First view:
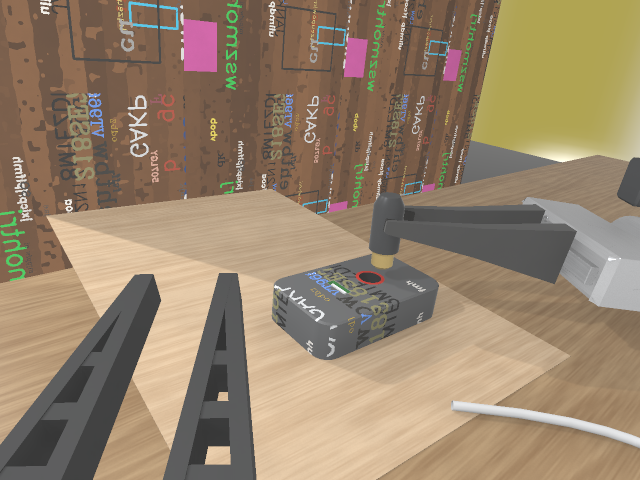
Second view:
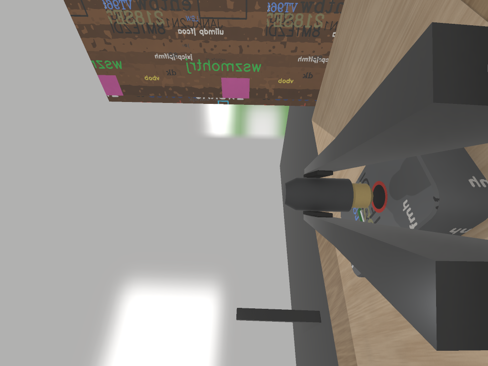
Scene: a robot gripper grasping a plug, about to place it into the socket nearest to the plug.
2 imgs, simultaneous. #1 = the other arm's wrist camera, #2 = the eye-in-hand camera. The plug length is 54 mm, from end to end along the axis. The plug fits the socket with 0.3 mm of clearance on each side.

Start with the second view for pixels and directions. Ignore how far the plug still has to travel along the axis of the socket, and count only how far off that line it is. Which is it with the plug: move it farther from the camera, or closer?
Move it farther from the camera, 7.1 mm.
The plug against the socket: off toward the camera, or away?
toward the camera
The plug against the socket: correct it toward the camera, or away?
away
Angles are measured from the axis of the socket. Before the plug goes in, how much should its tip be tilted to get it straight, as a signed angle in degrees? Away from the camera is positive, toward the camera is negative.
+2°
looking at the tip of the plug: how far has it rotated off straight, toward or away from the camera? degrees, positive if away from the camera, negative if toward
-2°
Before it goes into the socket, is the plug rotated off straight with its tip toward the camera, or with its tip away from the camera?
It's rotated with its tip toward the camera.
